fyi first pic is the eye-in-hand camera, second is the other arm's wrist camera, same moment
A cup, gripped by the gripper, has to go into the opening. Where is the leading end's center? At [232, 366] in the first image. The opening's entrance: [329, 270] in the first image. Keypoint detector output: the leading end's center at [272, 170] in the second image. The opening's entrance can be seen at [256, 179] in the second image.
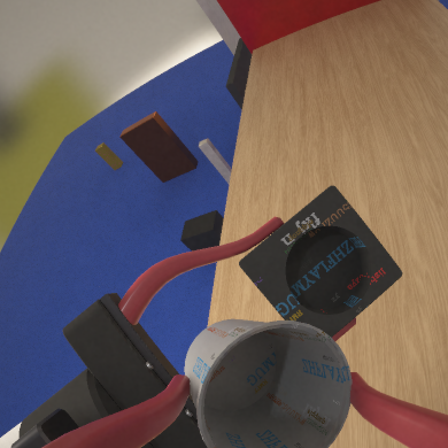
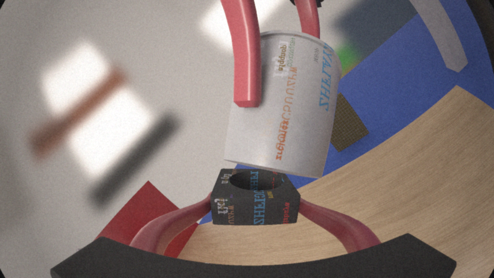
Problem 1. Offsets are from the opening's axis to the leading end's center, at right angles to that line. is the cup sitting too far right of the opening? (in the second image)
yes
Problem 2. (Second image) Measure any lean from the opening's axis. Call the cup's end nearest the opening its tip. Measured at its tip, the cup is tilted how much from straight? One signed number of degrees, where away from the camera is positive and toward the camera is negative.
-19°
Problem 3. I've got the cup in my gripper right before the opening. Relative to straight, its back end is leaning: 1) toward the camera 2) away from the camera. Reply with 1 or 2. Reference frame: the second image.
2
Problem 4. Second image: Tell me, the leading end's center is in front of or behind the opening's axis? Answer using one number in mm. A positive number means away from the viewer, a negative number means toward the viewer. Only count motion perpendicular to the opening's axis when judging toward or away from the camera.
-67.4
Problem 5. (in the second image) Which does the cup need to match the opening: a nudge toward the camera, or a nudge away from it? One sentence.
It needs a nudge away from the camera.
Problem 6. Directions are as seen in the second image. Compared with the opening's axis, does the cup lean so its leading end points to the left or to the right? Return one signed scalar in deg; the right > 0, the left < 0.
-10
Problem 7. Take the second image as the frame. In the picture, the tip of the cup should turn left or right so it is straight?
right
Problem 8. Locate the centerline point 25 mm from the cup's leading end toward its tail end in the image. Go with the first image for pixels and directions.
[250, 381]
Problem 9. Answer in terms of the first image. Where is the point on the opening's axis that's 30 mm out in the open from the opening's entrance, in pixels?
[342, 273]
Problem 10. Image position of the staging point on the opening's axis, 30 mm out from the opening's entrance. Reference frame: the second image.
[257, 146]
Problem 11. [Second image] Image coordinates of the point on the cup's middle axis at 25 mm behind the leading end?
[281, 119]
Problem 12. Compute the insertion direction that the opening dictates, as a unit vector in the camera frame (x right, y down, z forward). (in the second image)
[-0.01, 0.99, 0.13]
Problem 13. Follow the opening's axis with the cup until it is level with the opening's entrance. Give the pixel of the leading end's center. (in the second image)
[268, 223]
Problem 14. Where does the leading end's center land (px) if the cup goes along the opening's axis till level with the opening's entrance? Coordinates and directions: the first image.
[235, 351]
